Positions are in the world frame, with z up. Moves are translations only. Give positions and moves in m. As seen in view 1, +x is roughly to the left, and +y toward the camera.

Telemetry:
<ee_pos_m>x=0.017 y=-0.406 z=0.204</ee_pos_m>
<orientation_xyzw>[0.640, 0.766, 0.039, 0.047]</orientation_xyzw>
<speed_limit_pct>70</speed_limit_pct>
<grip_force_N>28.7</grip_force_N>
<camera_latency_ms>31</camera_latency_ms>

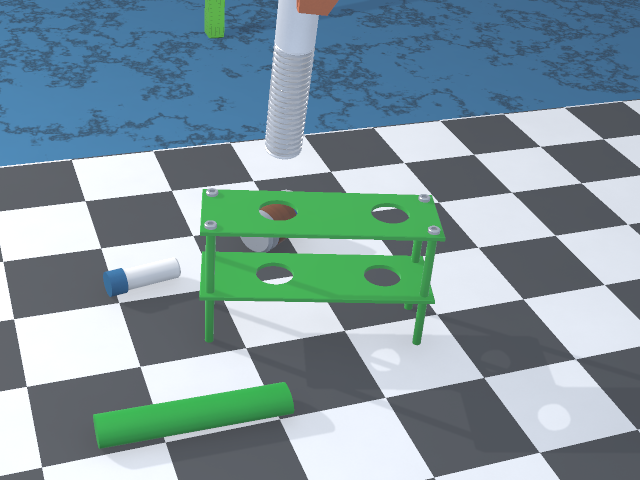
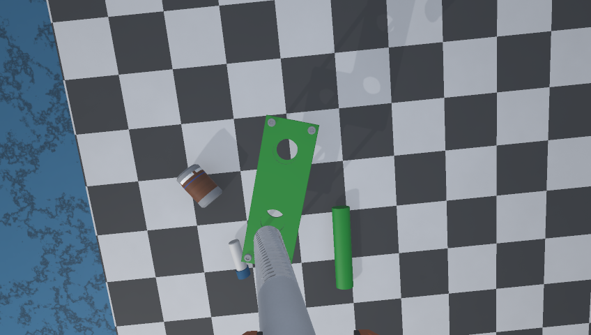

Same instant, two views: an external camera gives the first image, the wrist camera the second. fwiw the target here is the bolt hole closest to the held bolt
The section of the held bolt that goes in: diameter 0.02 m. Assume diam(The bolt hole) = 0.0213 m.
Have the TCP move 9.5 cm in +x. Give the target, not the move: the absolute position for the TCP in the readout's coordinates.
x=0.112 y=-0.406 z=0.204
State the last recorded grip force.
28.7 N
